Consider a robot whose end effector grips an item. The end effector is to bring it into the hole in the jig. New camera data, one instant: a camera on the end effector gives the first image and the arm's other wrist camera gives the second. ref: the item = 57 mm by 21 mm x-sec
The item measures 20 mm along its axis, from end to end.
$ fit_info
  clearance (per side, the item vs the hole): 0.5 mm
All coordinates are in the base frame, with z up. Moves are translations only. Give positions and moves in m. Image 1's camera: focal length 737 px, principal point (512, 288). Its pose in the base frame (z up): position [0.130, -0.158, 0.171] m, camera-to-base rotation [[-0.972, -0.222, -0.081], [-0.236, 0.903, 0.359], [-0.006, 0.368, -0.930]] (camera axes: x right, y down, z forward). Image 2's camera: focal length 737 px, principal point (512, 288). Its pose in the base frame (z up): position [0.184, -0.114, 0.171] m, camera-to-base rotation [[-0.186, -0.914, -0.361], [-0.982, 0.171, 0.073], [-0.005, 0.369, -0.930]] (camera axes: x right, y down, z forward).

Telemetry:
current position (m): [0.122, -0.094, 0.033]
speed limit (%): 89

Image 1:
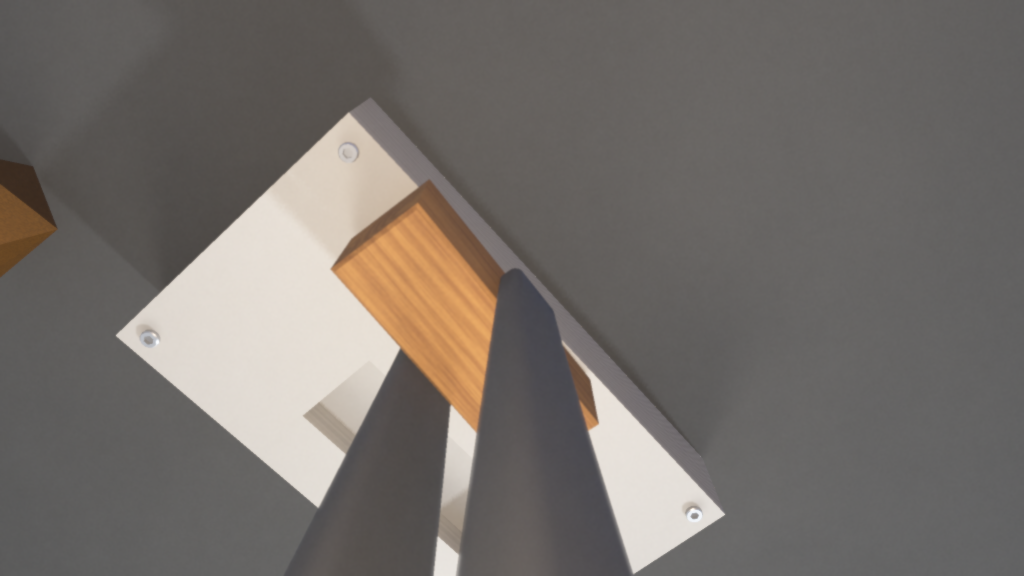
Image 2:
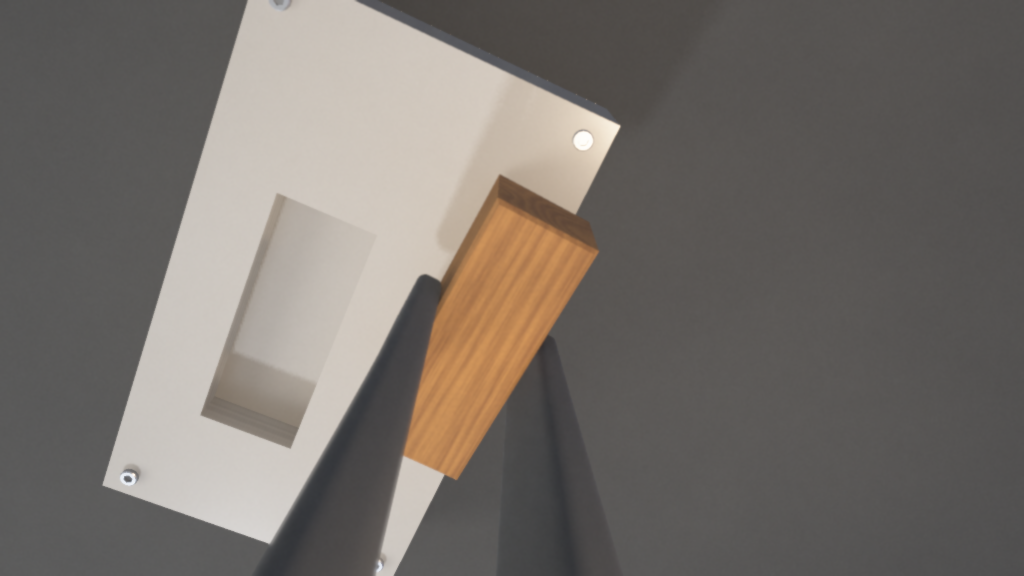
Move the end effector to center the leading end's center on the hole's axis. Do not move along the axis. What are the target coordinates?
[0.125, -0.051, 0.033]

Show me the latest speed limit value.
89%

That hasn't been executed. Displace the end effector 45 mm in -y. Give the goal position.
[0.122, -0.139, 0.033]
